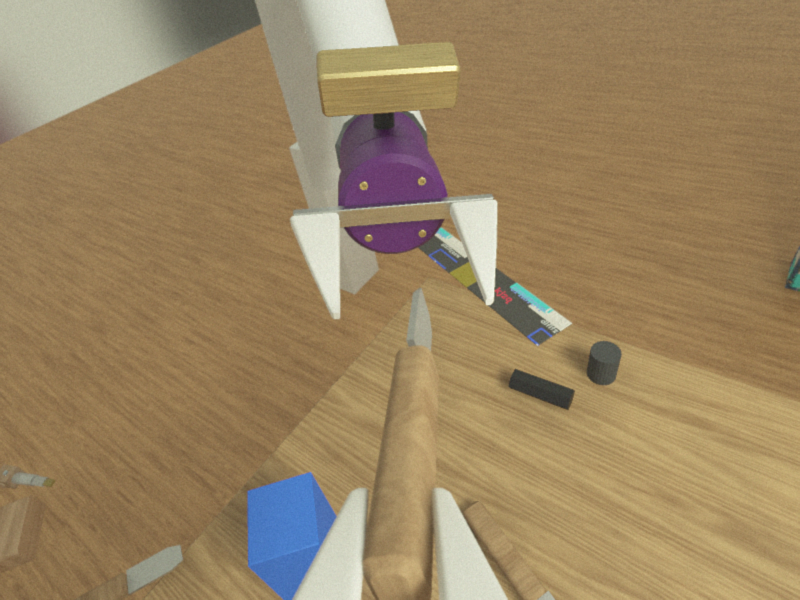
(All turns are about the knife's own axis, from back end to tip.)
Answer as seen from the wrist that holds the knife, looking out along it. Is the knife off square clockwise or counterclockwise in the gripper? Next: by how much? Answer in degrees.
16° counterclockwise
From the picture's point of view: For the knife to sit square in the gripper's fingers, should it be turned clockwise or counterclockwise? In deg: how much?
16° clockwise
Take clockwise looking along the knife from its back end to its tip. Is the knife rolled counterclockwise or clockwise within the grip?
counterclockwise
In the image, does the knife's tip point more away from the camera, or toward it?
away
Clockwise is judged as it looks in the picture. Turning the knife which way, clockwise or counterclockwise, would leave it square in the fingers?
clockwise
